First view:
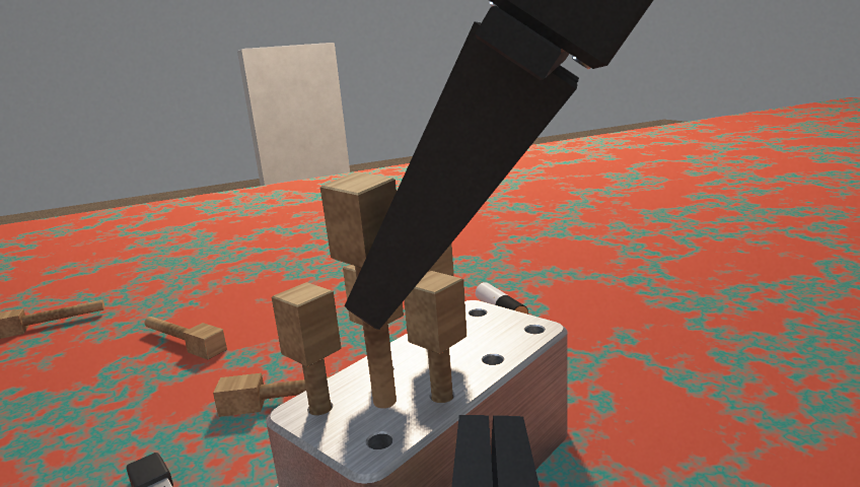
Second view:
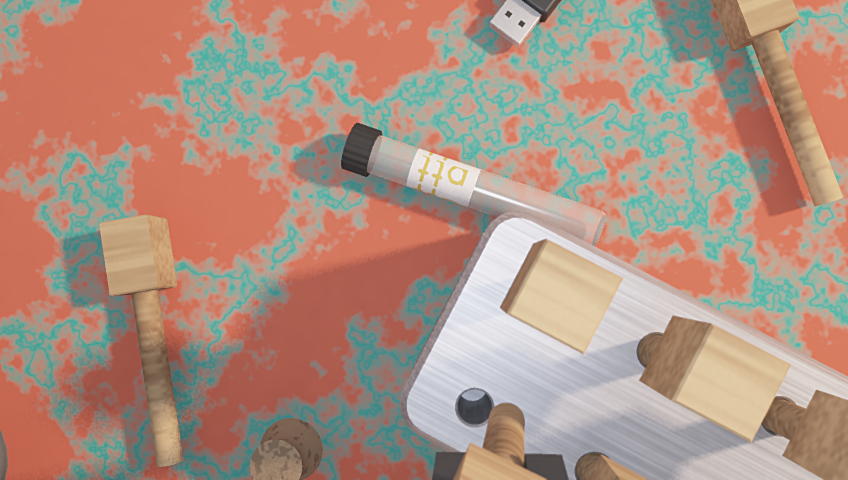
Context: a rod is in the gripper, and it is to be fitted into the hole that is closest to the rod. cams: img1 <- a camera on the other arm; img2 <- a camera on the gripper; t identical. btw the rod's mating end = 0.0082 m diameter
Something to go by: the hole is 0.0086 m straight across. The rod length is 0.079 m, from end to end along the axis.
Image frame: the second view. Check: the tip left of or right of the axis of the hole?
Right
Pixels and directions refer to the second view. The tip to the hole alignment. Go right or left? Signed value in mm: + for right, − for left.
-7.1
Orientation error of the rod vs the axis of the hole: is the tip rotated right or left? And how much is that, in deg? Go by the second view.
Right, 5.5 deg
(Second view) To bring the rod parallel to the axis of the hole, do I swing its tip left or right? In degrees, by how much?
Left, 5.5 deg
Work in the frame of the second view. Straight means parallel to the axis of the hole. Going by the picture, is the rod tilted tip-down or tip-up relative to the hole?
tip-up
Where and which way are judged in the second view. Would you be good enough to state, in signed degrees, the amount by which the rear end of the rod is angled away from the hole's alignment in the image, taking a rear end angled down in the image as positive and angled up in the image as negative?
+1.8°
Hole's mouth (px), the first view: (379, 440)
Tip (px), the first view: (384, 400)
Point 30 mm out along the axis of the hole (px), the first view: (370, 362)
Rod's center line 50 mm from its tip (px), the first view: (368, 271)
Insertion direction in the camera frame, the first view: [0.08, 0.95, 0.31]
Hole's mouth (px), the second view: (474, 407)
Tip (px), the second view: (506, 420)
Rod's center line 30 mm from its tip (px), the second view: (502, 459)
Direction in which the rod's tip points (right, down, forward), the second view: [0.15, 0.01, 0.99]
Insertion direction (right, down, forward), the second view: [0.05, 0.04, 1.00]
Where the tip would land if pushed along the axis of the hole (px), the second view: (503, 410)
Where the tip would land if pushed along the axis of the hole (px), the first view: (388, 427)
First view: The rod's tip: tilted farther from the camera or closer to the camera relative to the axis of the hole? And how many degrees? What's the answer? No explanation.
Farther, 5.8 deg
